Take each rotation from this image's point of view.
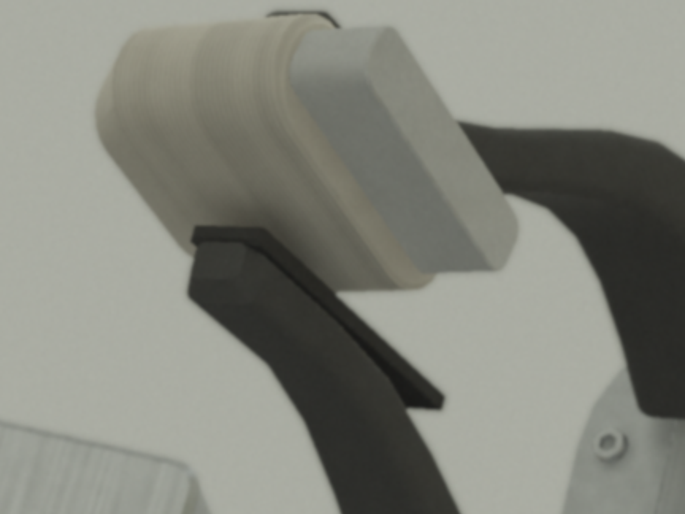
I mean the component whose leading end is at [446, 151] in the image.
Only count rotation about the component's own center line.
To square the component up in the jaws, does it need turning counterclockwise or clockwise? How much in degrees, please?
15° counterclockwise
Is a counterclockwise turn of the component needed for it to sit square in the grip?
Yes
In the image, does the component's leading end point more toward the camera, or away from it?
Toward
